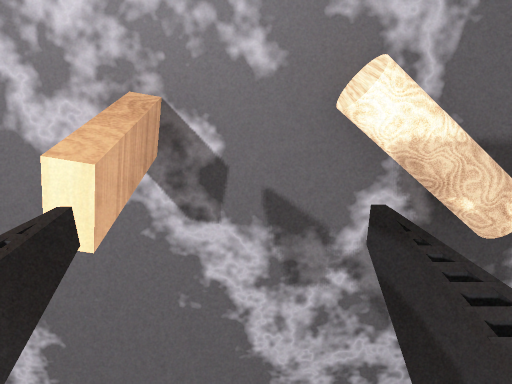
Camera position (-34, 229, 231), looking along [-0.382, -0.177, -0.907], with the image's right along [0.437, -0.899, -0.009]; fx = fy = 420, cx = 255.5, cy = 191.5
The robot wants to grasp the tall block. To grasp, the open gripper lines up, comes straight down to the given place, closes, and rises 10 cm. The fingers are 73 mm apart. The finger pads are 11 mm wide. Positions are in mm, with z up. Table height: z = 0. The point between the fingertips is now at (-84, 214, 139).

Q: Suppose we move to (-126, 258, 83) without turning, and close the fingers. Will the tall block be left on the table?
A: No.

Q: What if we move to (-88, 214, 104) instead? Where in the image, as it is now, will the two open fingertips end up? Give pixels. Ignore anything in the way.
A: (115, 183) and (336, 182)

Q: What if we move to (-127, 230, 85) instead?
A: (63, 227) and (245, 226)

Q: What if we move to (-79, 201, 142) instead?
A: (129, 236) and (428, 234)
